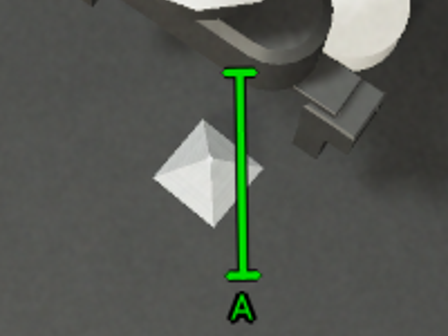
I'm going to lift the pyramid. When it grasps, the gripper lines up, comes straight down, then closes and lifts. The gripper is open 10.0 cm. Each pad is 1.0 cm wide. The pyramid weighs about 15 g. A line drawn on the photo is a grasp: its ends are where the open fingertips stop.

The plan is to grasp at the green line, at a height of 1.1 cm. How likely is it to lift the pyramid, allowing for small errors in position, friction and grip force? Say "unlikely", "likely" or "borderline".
unlikely
